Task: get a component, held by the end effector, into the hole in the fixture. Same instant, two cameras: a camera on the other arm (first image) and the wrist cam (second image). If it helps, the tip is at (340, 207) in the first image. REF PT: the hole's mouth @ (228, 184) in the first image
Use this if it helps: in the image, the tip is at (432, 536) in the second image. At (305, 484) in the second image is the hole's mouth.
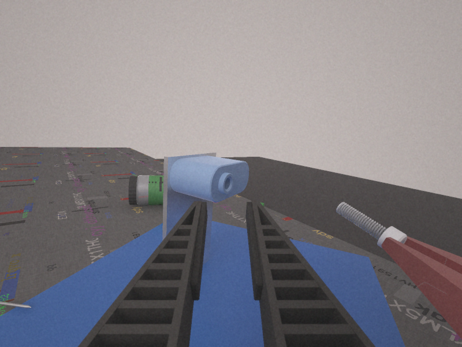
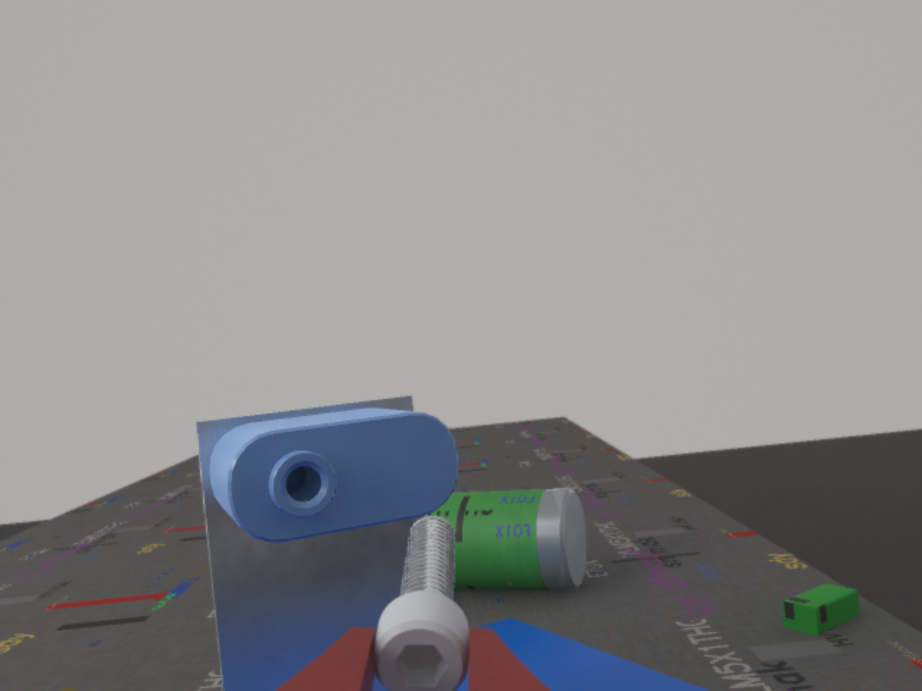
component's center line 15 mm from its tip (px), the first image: (363, 221)
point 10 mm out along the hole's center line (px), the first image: (240, 186)
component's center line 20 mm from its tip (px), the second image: (426, 602)
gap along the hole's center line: 77.3 mm
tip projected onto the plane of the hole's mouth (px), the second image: (322, 483)
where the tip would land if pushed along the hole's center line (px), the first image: (231, 183)
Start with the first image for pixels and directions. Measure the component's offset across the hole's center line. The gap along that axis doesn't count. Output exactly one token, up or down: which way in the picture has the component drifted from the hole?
up
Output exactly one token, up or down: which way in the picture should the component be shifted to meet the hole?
down
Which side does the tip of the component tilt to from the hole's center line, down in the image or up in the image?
up
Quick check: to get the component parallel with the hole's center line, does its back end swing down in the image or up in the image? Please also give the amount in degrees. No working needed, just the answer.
21° up
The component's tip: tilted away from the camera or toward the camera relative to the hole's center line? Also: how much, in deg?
21° away
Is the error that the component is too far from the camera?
Yes
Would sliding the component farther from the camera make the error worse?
Yes
